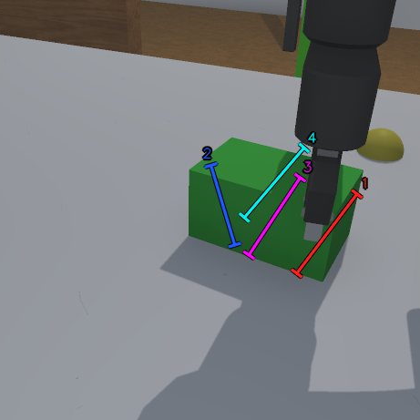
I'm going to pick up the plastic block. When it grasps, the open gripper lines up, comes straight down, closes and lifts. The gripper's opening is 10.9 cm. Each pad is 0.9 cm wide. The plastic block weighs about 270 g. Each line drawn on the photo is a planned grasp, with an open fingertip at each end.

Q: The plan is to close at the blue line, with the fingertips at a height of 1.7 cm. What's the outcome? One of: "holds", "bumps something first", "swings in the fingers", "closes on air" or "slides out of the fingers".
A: slides out of the fingers
